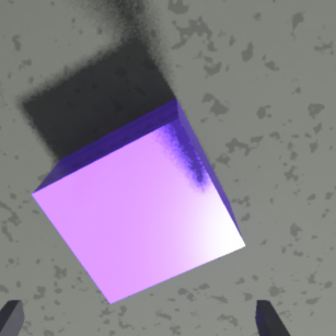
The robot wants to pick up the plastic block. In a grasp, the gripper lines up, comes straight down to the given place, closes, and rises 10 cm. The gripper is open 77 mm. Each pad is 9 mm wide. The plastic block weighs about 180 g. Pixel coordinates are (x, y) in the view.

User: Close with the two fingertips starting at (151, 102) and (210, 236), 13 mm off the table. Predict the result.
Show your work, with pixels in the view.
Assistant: Way in: clear.
The fingers overlap it by 33 mm from their tips.
Width at the pads: 63 mm
Once gripped, the pads press on it head-on.
Weight: about 180 g
Center of mass: (144, 198), 21 mm horizontally from the middle of where it's gripped
The pads can hold that.
Answer: It's held firmly, and lifts cleanly.
